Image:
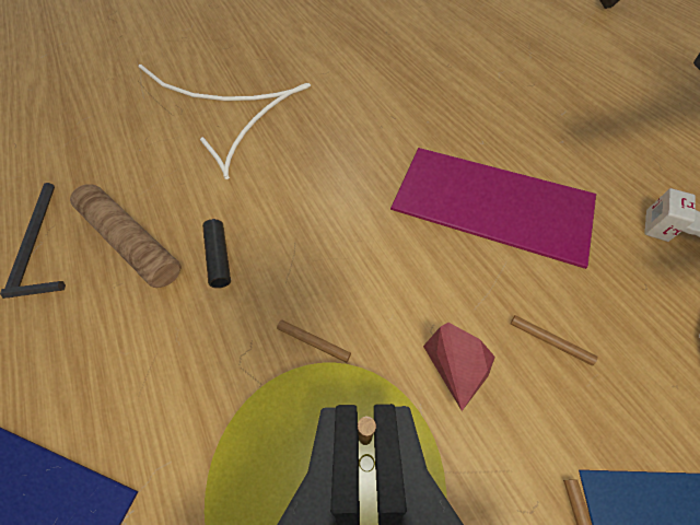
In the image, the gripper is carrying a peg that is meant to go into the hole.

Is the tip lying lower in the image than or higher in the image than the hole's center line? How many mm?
Higher, 7.3 mm
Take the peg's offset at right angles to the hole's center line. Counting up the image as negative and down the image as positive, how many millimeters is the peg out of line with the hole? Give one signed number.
-7.3 mm
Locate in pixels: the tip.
(365,437)
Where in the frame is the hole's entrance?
(367,462)
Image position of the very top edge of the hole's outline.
(366,455)
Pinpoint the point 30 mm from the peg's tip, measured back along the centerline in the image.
(366,427)
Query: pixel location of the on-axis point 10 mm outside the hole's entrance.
(367,461)
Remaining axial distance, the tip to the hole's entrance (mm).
Hard to tell from nearly end-on: about 0 to 15 mm. A side view would settle it.
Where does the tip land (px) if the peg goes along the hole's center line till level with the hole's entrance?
(365,439)
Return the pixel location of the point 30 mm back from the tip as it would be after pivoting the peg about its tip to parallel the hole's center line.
(365,427)
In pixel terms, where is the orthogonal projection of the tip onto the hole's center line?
(367,462)
